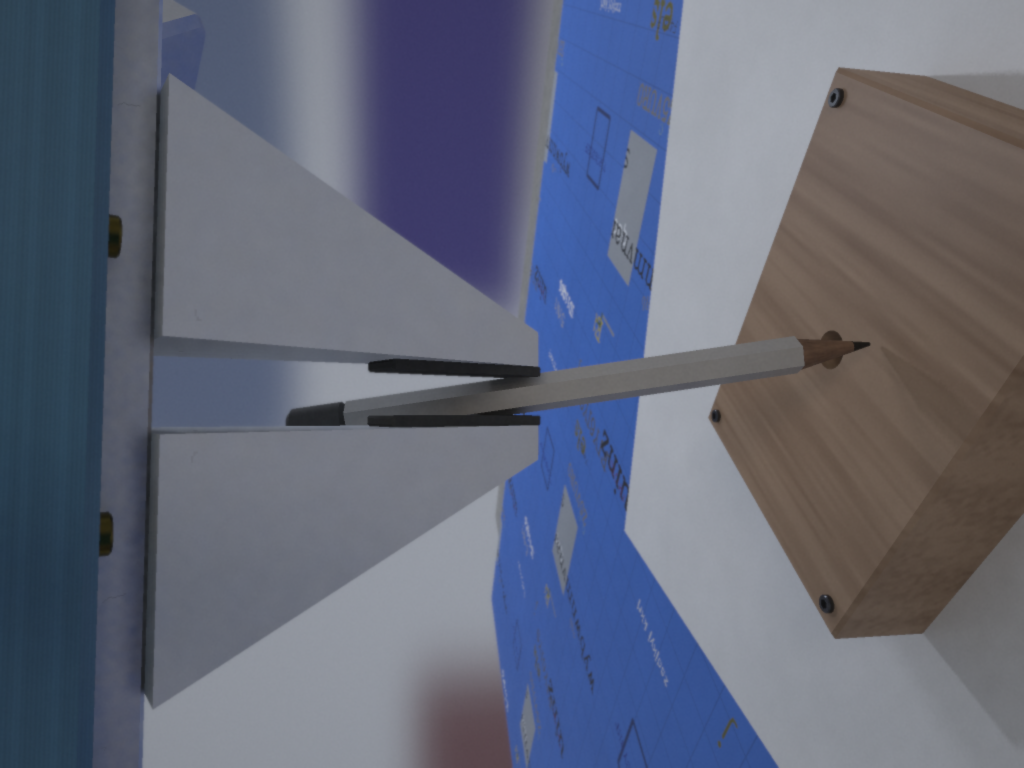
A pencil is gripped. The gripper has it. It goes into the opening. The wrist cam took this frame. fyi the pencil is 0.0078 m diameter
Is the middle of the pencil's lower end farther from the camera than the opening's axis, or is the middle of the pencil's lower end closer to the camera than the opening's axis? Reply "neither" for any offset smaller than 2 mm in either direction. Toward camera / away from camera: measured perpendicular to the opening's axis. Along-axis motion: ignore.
closer

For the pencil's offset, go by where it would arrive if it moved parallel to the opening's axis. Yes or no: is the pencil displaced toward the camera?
Yes

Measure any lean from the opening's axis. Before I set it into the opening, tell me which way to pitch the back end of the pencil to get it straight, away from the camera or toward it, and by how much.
Toward the camera by 8°

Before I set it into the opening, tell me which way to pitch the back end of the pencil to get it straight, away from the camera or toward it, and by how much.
Toward the camera by 8°

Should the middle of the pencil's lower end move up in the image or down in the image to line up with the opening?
down

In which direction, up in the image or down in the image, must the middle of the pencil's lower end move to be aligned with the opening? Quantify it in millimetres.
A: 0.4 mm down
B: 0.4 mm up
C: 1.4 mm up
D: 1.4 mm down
D

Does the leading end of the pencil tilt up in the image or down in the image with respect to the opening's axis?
up

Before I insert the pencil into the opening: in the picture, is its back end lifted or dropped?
Dropped

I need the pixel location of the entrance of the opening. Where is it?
(830, 349)

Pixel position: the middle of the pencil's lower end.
(869, 344)

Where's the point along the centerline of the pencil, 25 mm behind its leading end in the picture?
(750, 361)

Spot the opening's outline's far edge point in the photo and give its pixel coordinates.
(818, 349)

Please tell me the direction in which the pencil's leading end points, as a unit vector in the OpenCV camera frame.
[0.99, -0.14, 0.01]

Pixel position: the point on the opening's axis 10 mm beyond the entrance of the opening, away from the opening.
(790, 349)

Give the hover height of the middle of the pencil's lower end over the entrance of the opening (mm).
1.6

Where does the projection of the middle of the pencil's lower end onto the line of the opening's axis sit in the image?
(824, 349)

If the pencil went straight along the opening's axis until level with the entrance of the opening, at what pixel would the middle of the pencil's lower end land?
(876, 344)

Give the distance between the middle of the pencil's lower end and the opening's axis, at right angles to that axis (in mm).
14.5
